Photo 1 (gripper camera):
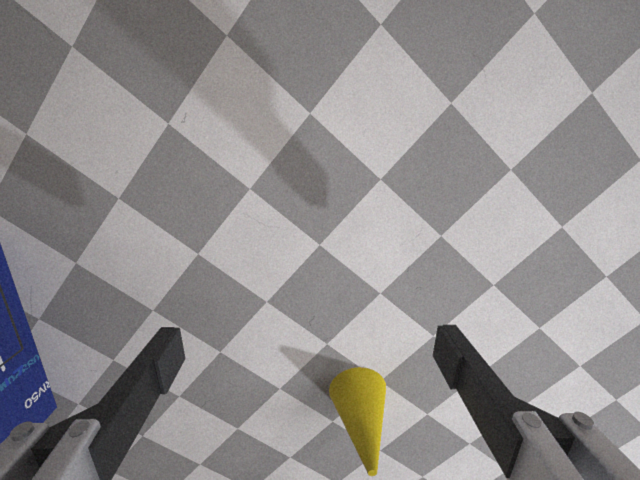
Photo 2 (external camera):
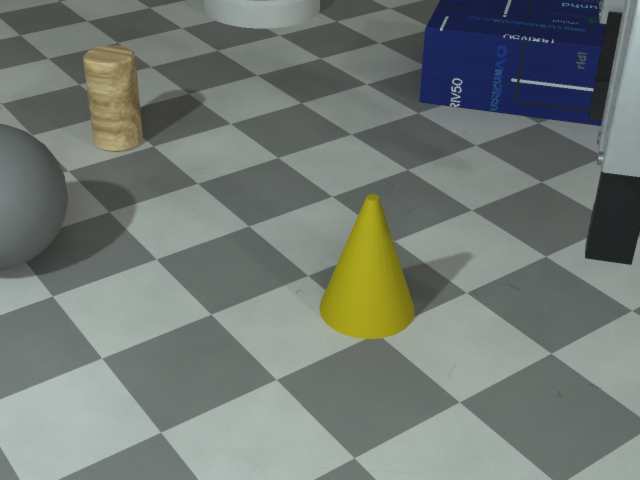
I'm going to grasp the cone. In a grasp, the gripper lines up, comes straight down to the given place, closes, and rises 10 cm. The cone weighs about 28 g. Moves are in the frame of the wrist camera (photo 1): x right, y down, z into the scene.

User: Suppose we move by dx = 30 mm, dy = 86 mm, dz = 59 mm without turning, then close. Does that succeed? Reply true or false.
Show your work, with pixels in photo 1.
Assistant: Open fingertips: (273, 448) and (447, 445)
Their height above the table: 38 mm
Way in: clear.
The fingers overlap it by 20 mm from their tips.
Width at the pads: 17 mm
Once gripped, the pads press on it about 20° from head-on.
Weight: about 28 g
Center of mass: (361, 409), 3 mm horizontally from the middle of where it's gripped
The pads can hold that.
Answer: true

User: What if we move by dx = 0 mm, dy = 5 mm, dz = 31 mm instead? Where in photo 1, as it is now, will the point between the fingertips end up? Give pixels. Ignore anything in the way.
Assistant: (312, 331)

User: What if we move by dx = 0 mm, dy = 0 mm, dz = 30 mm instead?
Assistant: (312, 323)

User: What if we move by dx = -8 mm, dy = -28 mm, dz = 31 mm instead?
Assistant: (298, 270)

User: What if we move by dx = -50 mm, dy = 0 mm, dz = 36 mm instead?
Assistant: (222, 320)

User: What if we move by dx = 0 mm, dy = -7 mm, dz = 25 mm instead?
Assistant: (312, 312)

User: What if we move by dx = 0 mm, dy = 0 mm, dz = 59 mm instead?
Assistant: (313, 310)

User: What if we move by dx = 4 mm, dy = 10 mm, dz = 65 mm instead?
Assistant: (319, 324)
